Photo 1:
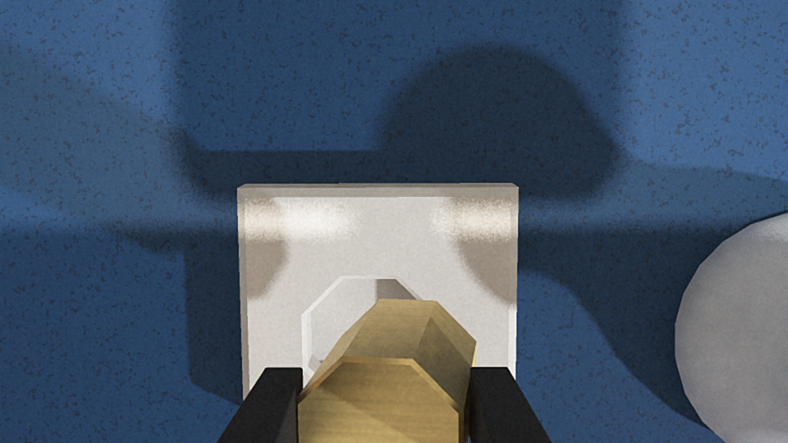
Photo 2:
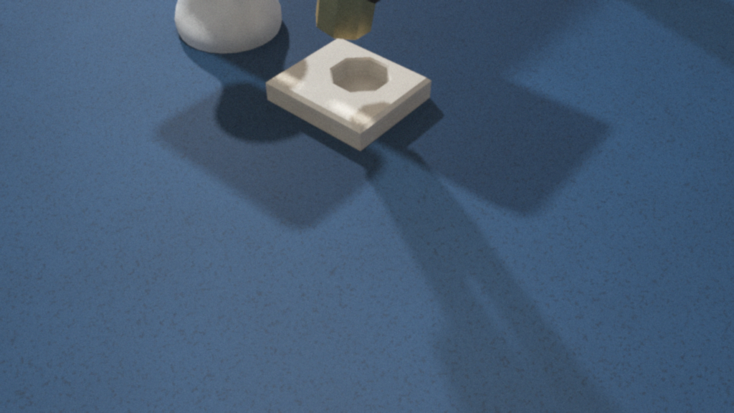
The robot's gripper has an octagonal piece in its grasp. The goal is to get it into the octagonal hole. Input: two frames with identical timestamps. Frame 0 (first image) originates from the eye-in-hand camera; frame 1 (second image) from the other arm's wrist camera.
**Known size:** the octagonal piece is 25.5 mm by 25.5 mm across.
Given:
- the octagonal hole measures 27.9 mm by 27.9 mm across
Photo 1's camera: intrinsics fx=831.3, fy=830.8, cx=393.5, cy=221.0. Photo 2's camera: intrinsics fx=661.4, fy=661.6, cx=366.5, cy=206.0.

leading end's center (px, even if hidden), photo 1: (408, 364)
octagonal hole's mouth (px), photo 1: (369, 342)
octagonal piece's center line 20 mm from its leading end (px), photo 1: (392, 404)
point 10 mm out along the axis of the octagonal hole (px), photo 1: (368, 355)
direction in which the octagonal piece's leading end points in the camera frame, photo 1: [0.15, -0.17, 0.97]
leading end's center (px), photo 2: (343, 23)
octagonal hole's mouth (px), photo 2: (360, 74)
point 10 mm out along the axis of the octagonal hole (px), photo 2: (360, 56)
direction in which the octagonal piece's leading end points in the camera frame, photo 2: [-0.15, 0.64, 0.75]
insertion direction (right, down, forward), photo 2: [-0.01, 0.70, 0.71]
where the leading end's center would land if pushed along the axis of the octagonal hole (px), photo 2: (343, 70)
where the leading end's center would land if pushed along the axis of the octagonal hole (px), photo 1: (407, 327)

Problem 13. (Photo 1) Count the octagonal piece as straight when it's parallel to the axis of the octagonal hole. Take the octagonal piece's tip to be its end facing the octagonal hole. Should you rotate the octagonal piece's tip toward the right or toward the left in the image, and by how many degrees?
Toward the left, 9°

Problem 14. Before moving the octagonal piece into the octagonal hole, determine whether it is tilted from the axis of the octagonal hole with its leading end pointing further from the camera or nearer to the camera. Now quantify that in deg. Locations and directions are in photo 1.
2° nearer

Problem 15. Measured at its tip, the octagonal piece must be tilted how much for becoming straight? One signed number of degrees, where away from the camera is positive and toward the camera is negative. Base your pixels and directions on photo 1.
+2°

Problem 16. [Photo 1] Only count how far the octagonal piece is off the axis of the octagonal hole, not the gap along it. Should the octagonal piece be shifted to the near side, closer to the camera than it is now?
No

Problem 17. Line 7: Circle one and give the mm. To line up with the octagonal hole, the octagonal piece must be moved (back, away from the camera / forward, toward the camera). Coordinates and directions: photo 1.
Back, away from the camera, 3 mm

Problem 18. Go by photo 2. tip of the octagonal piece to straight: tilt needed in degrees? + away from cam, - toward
-4°

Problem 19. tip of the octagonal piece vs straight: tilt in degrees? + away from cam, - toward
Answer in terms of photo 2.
+4°
